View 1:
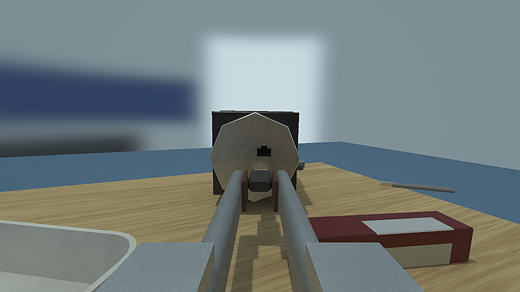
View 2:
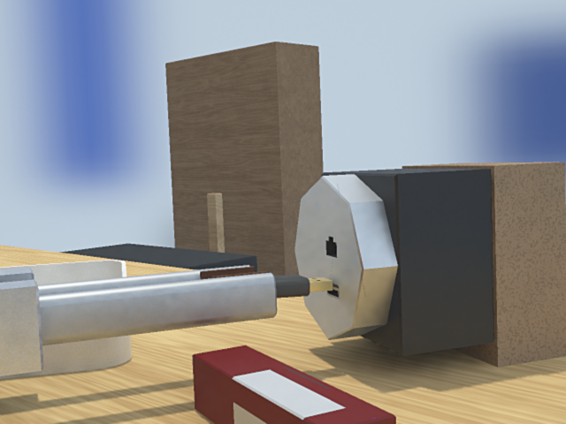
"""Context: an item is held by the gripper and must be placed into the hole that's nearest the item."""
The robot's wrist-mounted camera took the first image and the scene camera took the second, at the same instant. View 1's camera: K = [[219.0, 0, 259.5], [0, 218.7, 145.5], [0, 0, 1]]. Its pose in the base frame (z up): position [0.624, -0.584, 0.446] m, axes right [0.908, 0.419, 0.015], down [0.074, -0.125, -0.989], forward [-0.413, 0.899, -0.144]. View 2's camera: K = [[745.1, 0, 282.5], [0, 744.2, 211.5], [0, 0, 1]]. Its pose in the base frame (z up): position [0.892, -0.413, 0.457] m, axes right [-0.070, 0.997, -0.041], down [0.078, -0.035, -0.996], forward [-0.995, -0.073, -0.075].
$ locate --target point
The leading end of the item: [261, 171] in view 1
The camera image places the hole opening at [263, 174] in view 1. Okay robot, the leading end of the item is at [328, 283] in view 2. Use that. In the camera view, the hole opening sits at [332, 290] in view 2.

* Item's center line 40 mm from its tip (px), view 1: [259, 184]
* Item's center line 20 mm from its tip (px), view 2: [287, 286]
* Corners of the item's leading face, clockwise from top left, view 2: [323, 277], [333, 280], [333, 290], [323, 286]
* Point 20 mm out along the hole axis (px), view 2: [292, 294]
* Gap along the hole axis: 1.3 mm
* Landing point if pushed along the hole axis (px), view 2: [330, 283]
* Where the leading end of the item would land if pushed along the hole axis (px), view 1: [261, 171]

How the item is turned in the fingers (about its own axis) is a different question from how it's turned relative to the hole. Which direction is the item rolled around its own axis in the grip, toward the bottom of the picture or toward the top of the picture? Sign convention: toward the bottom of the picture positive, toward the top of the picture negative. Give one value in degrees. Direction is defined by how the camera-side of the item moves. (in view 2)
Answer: 0

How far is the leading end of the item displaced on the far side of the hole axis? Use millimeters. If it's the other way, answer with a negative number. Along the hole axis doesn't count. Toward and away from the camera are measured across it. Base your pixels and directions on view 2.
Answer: 1.5

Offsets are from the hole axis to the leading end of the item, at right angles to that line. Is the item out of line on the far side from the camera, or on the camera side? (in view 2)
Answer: On the far side from the camera, 1.5 mm.

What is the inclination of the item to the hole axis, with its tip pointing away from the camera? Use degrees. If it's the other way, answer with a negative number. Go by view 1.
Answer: 2

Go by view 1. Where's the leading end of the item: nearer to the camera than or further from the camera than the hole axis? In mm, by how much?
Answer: Nearer, 3.0 mm

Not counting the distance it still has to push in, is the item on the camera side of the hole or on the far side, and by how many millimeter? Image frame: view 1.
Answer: On the camera side, 3.0 mm.
